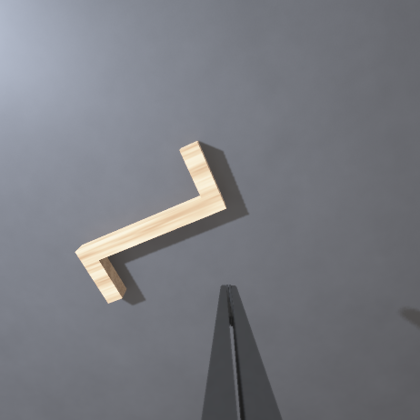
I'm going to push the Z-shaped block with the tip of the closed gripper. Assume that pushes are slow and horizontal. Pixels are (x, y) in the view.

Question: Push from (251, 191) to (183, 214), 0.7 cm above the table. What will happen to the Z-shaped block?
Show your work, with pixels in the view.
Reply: In the view, it goes mostly left.
The center of mass is at (149, 227).
The push's line passes through the center of mass.
Pushing left, through the center of mass, slides it with almost no turn.
Answer: It slides along with almost no turn.
